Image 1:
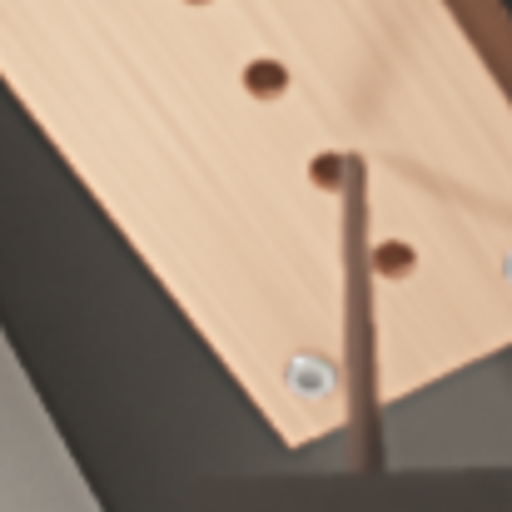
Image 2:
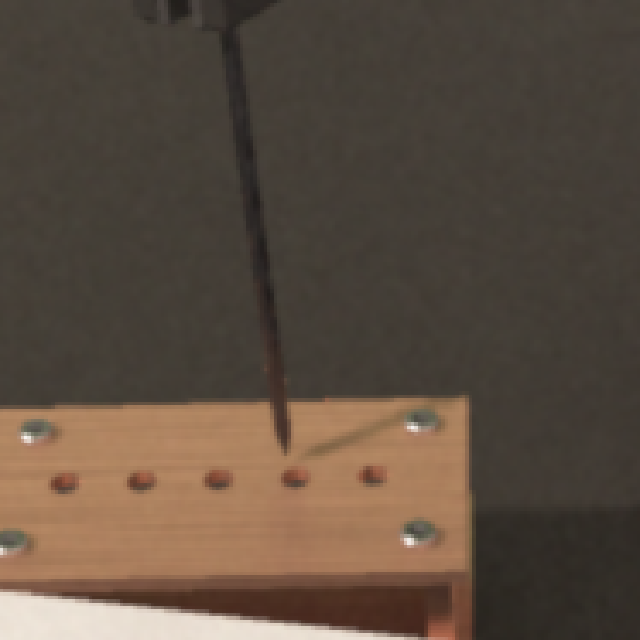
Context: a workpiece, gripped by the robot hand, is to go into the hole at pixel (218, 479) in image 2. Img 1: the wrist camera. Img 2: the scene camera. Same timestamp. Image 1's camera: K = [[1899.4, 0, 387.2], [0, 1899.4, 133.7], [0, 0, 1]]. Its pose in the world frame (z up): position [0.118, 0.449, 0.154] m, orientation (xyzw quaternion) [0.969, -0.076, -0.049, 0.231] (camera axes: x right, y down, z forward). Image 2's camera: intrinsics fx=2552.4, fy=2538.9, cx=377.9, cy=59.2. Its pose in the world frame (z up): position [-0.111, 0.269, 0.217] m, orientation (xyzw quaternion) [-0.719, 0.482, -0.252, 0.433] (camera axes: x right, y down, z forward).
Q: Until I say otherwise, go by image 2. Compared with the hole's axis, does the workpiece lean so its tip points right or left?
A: Right

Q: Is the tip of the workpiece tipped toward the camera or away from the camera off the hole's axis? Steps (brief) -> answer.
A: If it were straight, the workpiece would be seen about 52° from end-on
It's seen about 60° from end-on
Its rear end leans 60 - 52 = 8° away from the camera, so its tip points toward the camera
So: Toward

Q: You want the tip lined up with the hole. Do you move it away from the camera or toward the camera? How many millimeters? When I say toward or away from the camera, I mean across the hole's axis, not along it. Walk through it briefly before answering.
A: Image 2: tip at (286, 455), hole at (218, 479)
Image 1: tip at (352, 149), hole at (265, 79)
Let g be the gap along the axis, d the offset away from image 2's camera, and s the offset to the right in image 2
s ≈ 8.1 mm
In image 2 it looks 1.8 mm out along the axis: 0.78 g + 0.63 d - 0.01 s = 1.8
In image 1 it looks 3.4 mm out along the axis: 0.45 g - 0.74 d + 0.51 s = 3.4
Solving: g = 1.1 mm, d = 1.6 mm
So: Toward, 1.6 mm
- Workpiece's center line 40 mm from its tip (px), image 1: (363, 404)
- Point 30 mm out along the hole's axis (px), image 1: (207, 292)
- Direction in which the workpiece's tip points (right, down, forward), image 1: [-0.03, -0.34, 0.94]
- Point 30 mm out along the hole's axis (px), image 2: (195, 268)
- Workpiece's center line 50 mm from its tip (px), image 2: (233, 63)
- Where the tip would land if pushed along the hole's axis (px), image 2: (286, 462)
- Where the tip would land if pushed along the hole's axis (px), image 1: (353, 142)

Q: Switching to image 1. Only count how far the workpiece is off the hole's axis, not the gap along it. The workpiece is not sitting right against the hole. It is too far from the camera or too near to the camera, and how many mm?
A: Too far from the camera, by 3.7 mm.

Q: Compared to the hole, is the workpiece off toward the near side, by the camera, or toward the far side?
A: Toward the far side, 3.7 mm.
